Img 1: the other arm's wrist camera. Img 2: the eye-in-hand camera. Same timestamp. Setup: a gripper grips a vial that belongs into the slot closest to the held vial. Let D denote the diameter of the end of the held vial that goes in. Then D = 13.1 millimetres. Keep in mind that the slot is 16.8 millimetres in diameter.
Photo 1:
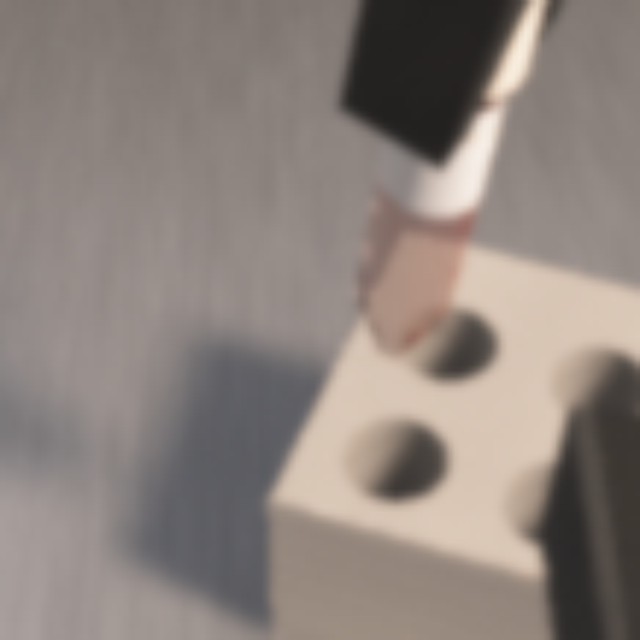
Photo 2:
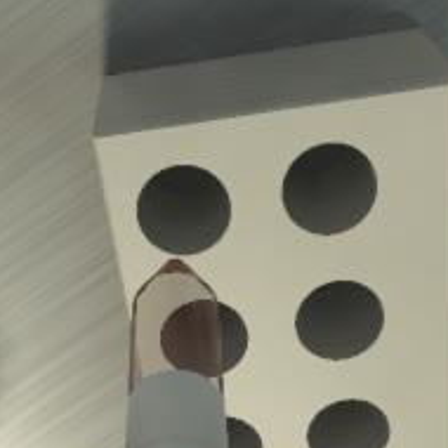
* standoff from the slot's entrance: 25 mm
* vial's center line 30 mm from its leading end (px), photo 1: (424, 204)
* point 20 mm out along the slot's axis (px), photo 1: (398, 369)
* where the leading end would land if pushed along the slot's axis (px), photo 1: (386, 464)
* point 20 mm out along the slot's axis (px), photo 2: (184, 257)

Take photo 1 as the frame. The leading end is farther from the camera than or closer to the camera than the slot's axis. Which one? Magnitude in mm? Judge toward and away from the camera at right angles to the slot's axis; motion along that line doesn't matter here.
closer, 1 mm

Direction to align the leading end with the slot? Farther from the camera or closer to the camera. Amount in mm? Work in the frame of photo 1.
farther, 1 mm
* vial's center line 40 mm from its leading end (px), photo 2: (176, 434)
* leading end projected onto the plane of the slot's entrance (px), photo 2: (175, 207)
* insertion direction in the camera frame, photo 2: [-0.02, -0.57, 0.82]
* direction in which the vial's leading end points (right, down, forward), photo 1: [-0.08, 0.60, 0.80]
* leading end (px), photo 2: (175, 267)

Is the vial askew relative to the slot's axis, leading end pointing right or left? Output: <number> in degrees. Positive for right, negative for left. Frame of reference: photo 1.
-7

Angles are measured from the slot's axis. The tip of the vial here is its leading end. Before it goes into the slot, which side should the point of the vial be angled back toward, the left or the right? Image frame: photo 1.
It should be angled back toward the right.

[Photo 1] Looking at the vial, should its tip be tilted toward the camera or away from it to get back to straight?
toward
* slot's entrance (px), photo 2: (183, 211)
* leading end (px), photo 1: (390, 350)
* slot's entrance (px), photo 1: (395, 459)
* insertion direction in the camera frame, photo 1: [0.05, 0.66, 0.75]

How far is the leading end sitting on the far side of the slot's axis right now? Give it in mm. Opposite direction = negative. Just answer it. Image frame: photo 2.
-1
